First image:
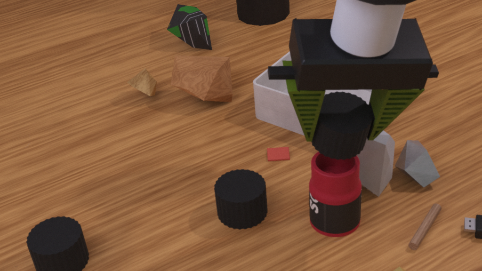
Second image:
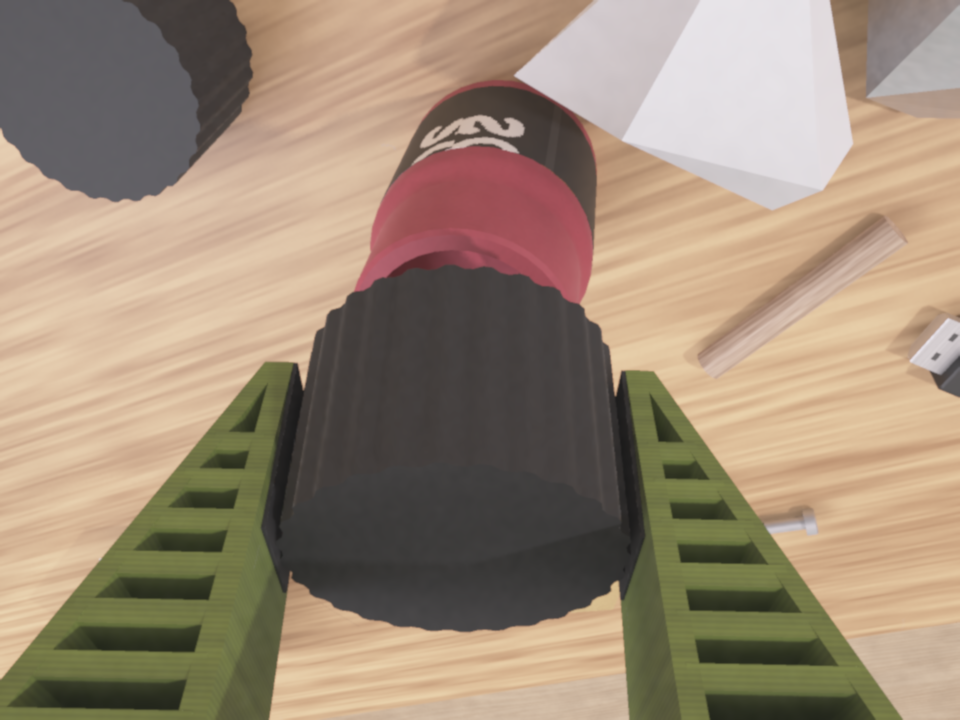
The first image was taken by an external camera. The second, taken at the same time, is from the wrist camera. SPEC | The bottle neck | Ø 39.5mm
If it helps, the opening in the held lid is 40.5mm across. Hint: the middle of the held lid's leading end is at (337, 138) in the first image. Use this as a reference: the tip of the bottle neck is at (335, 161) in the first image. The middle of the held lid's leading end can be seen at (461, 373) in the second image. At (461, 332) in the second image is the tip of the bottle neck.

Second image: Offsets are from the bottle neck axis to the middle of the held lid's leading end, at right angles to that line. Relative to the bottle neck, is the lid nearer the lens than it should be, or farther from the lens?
Nearer
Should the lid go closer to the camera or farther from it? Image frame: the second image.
Farther
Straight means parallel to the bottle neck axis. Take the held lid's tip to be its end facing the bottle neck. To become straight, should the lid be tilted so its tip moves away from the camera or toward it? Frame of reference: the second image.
It should be tilted so its tip moves away from the camera.
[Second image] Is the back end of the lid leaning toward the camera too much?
No
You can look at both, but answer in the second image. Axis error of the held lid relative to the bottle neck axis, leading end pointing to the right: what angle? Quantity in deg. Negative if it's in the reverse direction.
-9
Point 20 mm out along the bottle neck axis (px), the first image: (335, 141)
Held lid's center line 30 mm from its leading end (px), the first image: (343, 112)
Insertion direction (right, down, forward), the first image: [0.07, 0.80, 0.59]
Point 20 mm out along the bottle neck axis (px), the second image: (442, 406)
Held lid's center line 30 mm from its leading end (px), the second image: (454, 553)
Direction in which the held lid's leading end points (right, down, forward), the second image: [0.01, -0.76, 0.65]
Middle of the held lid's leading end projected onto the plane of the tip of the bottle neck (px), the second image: (477, 305)
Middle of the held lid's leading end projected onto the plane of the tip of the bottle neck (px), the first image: (337, 156)
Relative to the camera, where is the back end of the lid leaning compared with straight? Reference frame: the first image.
Toward the camera
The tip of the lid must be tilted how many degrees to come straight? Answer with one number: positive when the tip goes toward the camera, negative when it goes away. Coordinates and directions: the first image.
+11°
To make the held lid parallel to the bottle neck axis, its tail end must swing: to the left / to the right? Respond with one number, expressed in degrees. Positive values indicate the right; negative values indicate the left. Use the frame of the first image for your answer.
-9
